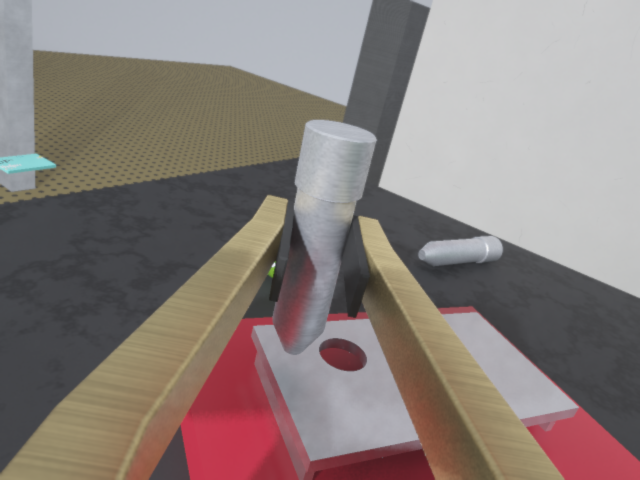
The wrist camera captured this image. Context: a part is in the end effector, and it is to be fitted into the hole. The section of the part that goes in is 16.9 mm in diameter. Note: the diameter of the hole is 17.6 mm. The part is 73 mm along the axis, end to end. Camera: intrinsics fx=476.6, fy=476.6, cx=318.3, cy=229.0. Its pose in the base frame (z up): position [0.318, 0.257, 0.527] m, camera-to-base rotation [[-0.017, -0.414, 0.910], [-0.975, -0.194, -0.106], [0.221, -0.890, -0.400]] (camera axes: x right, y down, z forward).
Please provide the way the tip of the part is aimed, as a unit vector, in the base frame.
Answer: [0.00, -0.02, -1.00]

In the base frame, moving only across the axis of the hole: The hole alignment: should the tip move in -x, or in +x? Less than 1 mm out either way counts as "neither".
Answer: +x

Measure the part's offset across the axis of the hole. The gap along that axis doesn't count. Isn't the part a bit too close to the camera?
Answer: Yes

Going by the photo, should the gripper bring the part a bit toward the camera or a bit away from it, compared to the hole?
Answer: A bit away from the camera, 13.4 mm.

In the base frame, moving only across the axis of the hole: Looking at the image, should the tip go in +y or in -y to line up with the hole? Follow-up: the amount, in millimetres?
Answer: -y, 19.2 mm

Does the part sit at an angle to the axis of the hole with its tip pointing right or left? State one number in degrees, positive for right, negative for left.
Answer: 1.3

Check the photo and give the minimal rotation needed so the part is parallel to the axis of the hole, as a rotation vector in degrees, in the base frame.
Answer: [1, 0, 0]

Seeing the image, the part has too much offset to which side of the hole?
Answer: The left

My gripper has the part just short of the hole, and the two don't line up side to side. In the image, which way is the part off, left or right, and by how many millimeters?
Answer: Left, 16.9 mm
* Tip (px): x=293, y=348
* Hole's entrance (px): x=343, y=354
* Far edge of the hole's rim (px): x=345, y=339
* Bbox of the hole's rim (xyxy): [318, 338, 367, 371]
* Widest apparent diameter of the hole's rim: 50 px
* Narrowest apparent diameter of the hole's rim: 30 px
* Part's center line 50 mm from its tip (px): x=324, y=208
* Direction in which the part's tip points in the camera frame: [-0.20, 0.89, 0.40]
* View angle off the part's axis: 52.1 degrees
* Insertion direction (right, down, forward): [-0.22, 0.89, 0.40]
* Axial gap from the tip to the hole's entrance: 6.7 mm
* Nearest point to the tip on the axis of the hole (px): x=347, y=339
